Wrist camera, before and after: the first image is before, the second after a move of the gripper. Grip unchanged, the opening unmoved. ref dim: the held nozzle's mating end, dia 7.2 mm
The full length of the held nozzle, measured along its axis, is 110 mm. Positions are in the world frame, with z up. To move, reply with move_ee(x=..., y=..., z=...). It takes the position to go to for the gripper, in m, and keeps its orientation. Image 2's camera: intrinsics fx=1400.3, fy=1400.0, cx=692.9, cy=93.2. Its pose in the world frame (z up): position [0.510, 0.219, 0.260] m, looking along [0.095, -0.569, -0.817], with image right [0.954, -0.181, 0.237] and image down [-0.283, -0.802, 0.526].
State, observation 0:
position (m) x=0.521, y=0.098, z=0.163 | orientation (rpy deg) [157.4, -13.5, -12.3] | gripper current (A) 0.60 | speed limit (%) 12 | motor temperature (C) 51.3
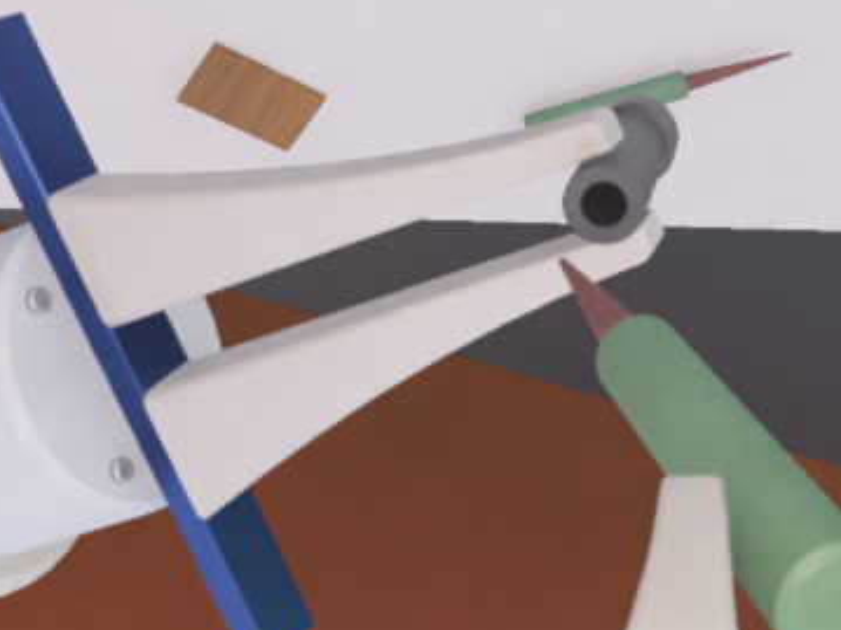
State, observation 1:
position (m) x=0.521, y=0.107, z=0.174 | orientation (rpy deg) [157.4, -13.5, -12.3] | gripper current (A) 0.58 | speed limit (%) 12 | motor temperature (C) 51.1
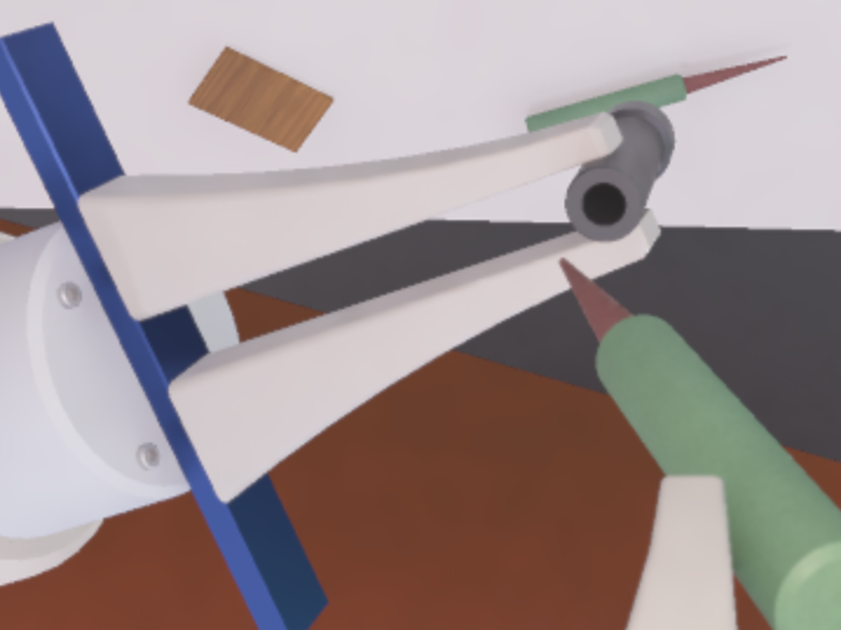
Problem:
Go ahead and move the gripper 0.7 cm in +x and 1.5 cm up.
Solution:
move_ee(x=0.528, y=0.107, z=0.189)

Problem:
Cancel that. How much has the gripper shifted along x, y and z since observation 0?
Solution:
x=0.000, y=0.009, z=0.011

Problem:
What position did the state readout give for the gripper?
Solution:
x=0.521, y=0.107, z=0.174

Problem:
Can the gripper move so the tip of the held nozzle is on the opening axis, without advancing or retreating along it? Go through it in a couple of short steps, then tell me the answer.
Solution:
Now at x=0.521, y=0.107, z=0.174
Move by x=0.006, y=0.004, z=-0.001
x: 0.521 + 0.006 = 0.527
y: 0.107 + 0.004 = 0.111
z: 0.174 - 0.001 = 0.173
Answer: move_ee(x=0.527, y=0.111, z=0.173)
